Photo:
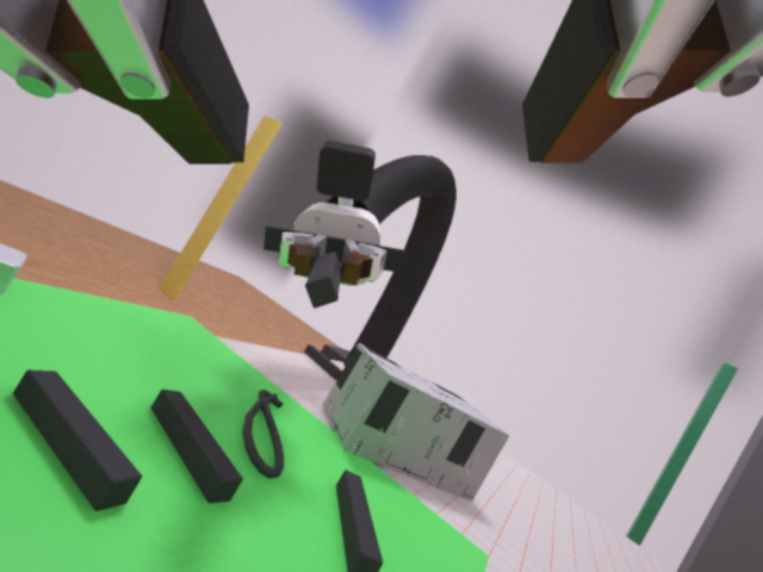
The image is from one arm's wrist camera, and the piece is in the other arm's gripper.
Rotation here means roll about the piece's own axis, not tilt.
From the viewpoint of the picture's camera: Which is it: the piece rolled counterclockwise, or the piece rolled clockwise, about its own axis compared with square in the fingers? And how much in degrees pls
counterclockwise, 28°

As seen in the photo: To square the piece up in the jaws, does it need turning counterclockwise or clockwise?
clockwise

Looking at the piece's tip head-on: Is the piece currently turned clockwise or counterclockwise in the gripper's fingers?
counterclockwise
